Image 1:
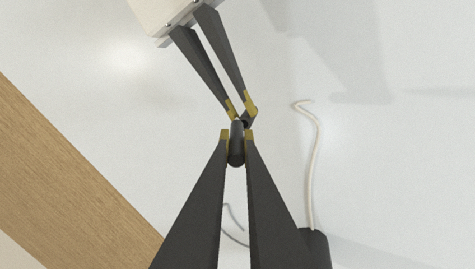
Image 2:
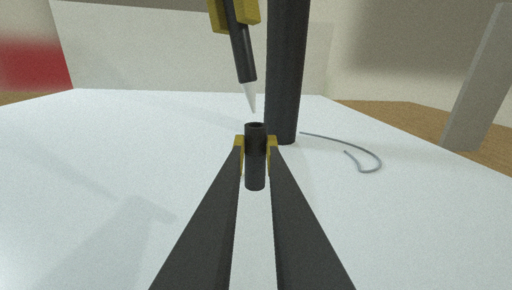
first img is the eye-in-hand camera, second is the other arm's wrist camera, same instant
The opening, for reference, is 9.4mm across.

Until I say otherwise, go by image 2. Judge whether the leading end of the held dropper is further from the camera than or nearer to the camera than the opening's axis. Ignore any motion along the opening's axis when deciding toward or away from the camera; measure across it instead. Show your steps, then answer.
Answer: Image 2: tip at (254, 113), opening at (255, 125)
Image 1: tip at (236, 117), opening at (243, 124)
Let g be the gap along the axis, d the offset away from image 2's camera, and s the offset to the right in image 2
s ≈ -1.2 mm
In image 2 it looks 6.9 mm out along the axis: 0.95 g + 0.3 d = 6.9
In image 1 it looks -8.6 mm across the axis (right is positive): 0.86 d - 0.51 s = -8.6
Solving: g = 10.6 mm, d = -10.7 mm
Answer: Nearer
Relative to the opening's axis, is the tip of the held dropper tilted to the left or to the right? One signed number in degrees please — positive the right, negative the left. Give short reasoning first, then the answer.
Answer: Tip at (254, 113)
30 mm back along its center line: (244, 59)
If it were straight, that would be at (254, 57)
The difference has a component of 10.8 px to the left
At about 1.85 px/mm, that's 10.8 / 1.85 = 5.8 mm
Its back end leans asin(5.8 / 30) = 11° that way, so its tip points to the right
Answer: 11
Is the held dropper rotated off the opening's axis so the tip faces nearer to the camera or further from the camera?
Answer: Nearer
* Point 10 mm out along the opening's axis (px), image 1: (241, 127)
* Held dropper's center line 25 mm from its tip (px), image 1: (236, 128)
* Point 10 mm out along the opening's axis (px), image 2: (256, 110)
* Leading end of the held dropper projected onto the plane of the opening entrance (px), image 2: (253, 130)
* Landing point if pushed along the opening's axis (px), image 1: (239, 114)
